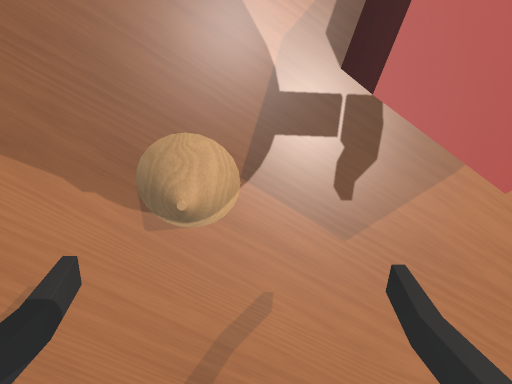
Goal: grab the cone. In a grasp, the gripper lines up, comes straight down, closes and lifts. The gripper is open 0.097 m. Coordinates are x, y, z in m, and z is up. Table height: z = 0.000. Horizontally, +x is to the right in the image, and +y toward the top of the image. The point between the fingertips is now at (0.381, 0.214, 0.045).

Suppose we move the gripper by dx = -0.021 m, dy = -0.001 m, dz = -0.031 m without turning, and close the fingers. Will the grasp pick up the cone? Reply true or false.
false

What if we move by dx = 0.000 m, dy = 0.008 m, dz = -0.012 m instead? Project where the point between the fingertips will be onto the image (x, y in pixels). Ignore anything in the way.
(236, 232)

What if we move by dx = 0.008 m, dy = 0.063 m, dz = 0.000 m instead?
(264, 67)

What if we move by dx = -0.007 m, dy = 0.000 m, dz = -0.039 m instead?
(221, 215)
